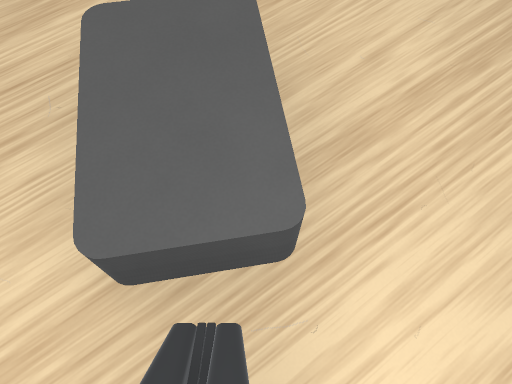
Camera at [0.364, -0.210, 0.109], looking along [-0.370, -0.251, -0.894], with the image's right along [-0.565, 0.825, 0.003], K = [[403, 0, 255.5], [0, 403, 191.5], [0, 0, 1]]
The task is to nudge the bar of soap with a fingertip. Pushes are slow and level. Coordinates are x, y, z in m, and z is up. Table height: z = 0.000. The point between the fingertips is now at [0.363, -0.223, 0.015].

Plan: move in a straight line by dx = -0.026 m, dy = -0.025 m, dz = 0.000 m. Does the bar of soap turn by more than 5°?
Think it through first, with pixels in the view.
The push goes from [208, 350] to [192, 203].
In the view, it goes mostly up.
The center of mass is at [186, 126]. Projected to the push's height, it's at [185, 121].
The push's line passes through the center of mass.
Pushing up, through the center of mass, slides it with almost no turn.
Answer: No
